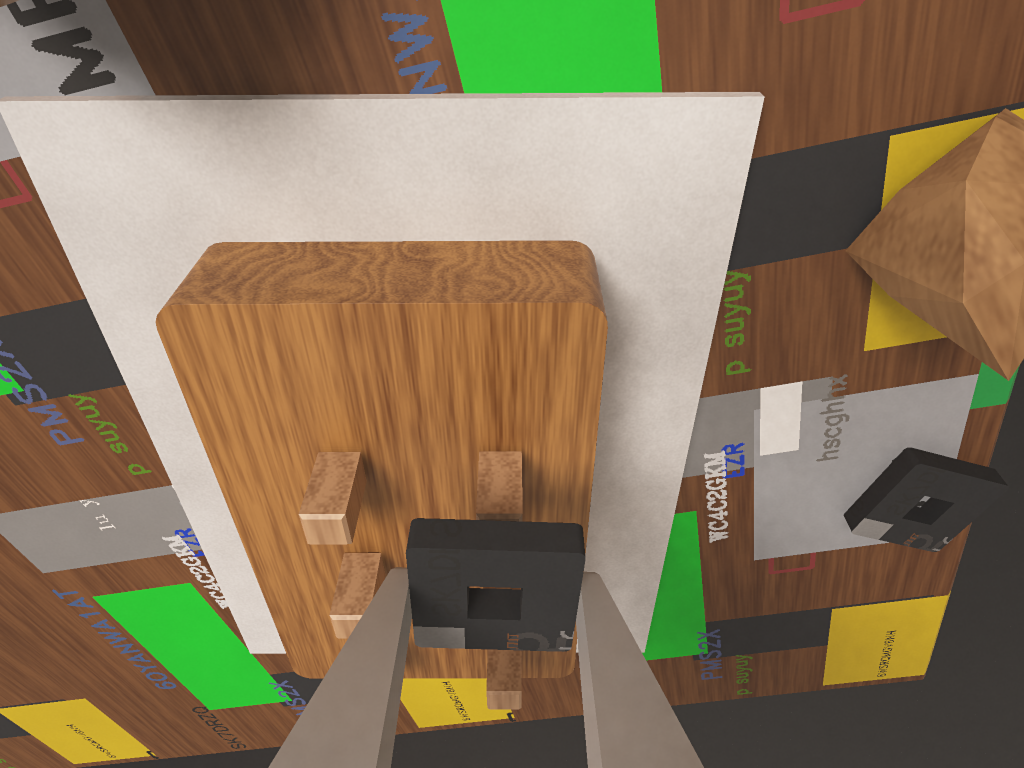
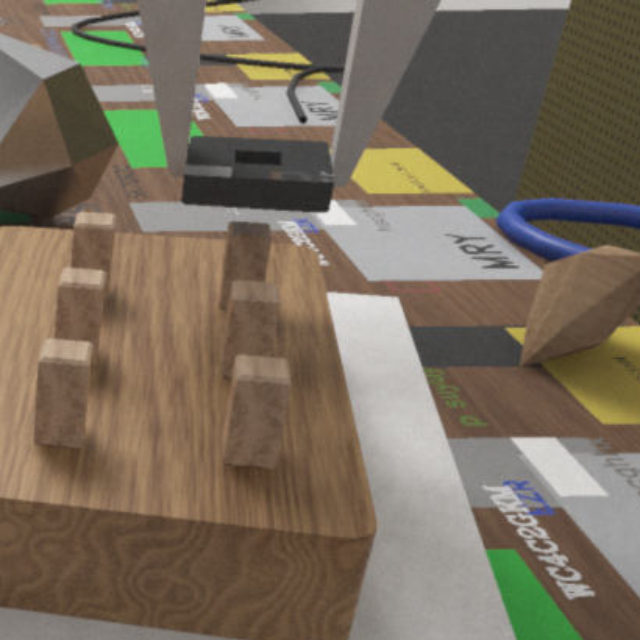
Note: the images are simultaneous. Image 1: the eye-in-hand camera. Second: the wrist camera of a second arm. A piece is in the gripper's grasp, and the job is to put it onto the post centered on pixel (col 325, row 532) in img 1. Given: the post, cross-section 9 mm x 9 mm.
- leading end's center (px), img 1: (495, 572)
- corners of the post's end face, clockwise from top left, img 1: (302, 519), (341, 519), (347, 544), (309, 544)
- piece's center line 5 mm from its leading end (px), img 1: (494, 596)
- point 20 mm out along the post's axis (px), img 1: (300, 624)
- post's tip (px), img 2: (95, 218)
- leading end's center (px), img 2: (254, 187)
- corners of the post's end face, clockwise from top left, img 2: (80, 211), (113, 213), (111, 225), (77, 223)
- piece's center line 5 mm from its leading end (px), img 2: (257, 164)
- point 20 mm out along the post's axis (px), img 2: (102, 131)
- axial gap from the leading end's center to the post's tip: 0.9 cm
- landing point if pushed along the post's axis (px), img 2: (247, 228)
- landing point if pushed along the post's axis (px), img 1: (496, 532)
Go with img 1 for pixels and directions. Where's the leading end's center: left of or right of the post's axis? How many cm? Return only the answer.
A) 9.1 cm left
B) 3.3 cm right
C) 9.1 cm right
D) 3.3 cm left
B
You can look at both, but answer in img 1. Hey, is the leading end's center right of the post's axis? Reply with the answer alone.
yes
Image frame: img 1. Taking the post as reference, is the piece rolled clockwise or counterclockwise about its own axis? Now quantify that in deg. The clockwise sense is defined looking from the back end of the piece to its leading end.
2.2 degrees clockwise
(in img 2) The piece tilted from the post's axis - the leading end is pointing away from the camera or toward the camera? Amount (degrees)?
0.6 degrees toward
